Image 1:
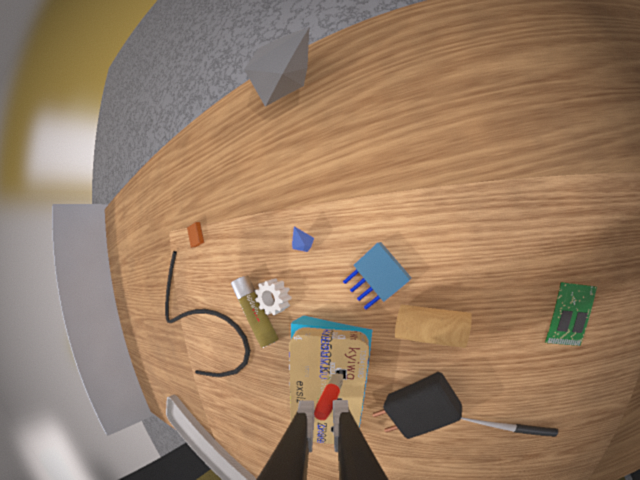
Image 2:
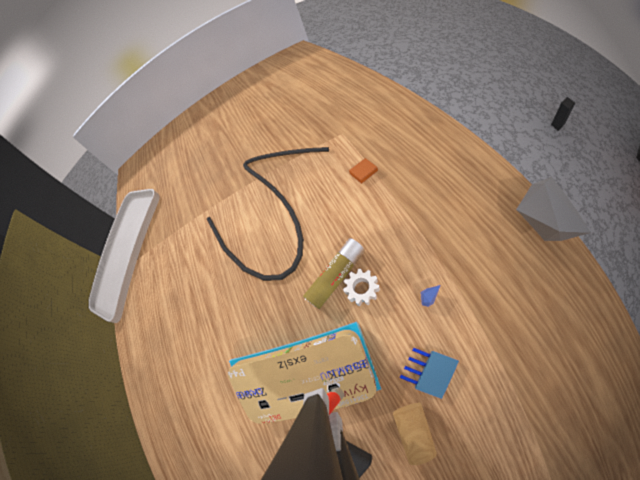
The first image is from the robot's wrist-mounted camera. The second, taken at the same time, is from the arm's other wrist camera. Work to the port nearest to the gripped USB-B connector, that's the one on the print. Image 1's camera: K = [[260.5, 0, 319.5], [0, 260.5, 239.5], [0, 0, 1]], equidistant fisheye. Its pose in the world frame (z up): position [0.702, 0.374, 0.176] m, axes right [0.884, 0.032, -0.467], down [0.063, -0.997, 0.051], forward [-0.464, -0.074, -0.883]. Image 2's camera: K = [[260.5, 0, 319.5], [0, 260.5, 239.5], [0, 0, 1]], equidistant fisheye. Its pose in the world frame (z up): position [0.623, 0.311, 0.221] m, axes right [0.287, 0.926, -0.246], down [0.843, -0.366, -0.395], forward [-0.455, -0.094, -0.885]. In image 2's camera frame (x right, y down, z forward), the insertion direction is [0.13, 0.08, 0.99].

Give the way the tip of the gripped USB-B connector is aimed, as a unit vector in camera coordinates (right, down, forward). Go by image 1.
[0.33, -0.21, 0.92]
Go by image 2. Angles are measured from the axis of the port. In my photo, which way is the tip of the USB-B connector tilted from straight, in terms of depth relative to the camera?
Away from the camera
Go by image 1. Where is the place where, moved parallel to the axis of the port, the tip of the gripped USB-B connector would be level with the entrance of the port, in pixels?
[339, 368]
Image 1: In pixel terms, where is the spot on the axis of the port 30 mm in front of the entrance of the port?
[337, 398]
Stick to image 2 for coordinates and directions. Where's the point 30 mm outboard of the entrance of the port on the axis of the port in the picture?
[329, 408]
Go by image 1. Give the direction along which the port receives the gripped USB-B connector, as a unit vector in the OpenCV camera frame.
[0.14, -0.07, 0.99]
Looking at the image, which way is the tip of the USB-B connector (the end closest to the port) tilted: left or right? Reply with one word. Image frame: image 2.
right
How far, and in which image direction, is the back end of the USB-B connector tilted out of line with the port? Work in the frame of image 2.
13° to the left
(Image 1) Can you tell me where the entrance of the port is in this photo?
[340, 374]
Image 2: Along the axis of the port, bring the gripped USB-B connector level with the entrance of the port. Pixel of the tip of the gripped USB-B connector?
[339, 385]
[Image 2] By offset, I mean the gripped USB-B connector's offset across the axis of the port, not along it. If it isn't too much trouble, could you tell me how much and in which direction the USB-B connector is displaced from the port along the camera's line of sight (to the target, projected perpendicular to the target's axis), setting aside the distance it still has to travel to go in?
3.4 mm toward the camera
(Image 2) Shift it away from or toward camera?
Away
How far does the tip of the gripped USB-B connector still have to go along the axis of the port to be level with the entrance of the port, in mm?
11.8 mm
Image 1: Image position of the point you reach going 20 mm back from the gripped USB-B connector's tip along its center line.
[329, 397]
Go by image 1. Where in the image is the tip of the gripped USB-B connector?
[338, 377]
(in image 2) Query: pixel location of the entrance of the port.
[333, 388]
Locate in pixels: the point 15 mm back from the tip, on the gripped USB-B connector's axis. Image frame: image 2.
[331, 399]
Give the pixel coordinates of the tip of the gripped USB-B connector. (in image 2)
[337, 392]
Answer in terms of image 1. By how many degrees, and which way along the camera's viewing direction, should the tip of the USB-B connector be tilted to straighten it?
10° away from the camera
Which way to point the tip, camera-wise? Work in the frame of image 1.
Away from the camera.
